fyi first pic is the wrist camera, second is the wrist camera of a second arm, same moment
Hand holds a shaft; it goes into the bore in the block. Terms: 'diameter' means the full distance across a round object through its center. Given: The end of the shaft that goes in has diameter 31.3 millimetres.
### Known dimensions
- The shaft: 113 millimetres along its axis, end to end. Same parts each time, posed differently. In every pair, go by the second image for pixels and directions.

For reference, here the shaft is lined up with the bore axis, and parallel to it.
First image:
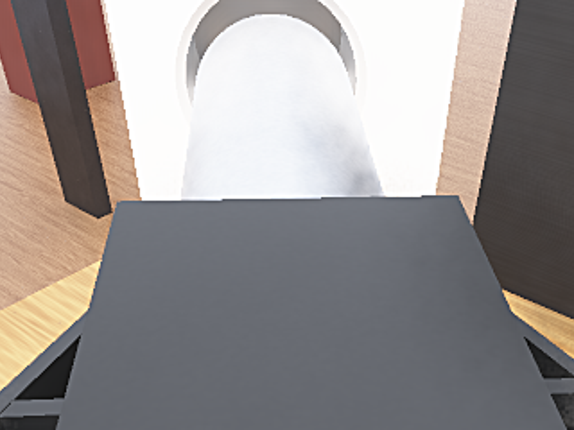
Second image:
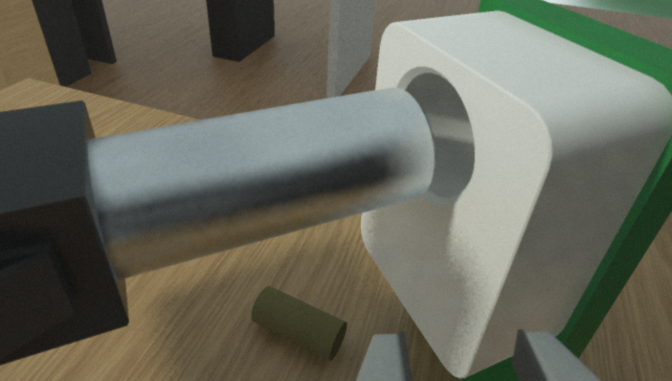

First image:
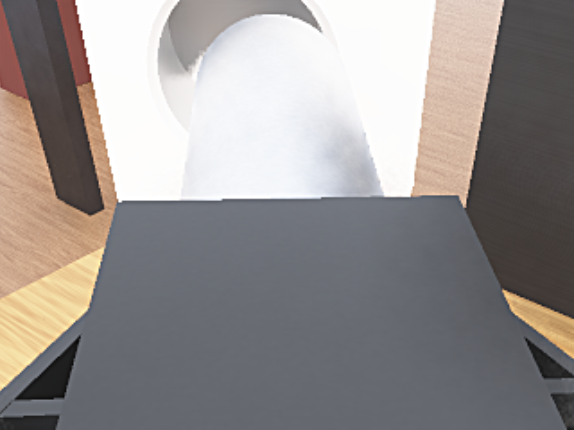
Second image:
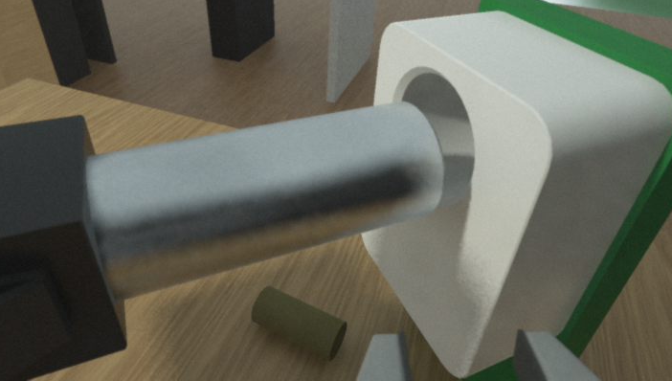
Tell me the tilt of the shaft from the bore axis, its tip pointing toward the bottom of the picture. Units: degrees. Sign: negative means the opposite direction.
1
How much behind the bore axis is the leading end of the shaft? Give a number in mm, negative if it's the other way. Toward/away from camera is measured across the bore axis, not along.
-3
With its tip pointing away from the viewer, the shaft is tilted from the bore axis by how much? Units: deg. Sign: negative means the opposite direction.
0
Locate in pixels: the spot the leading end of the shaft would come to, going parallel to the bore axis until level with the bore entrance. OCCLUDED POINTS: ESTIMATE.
(437, 152)
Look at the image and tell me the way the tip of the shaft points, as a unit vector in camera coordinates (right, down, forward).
[0.92, -0.19, 0.35]
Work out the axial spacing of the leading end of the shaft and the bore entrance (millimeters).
8 mm

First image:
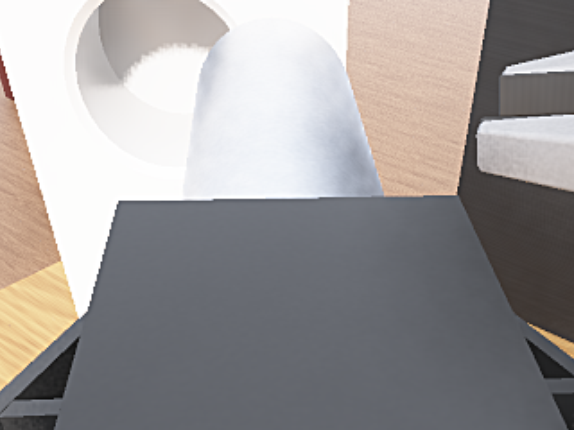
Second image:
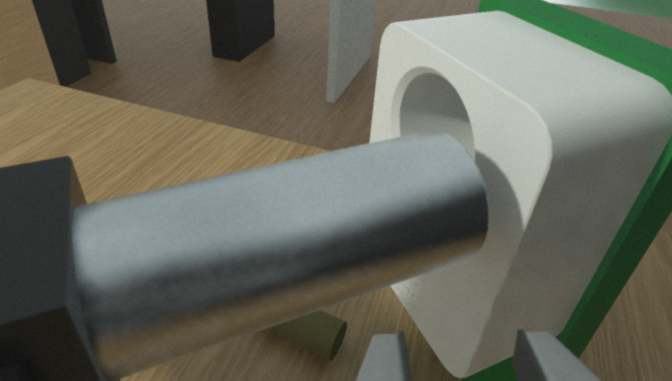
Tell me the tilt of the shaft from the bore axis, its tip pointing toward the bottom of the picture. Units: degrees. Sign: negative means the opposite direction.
0
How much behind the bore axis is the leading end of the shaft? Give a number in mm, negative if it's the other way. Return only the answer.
-17
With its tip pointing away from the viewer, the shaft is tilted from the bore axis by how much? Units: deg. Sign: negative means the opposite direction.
0
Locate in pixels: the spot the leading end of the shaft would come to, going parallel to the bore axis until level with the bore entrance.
(479, 184)
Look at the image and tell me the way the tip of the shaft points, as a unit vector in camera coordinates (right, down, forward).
[0.91, -0.20, 0.35]
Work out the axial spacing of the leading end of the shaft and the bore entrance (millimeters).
9 mm
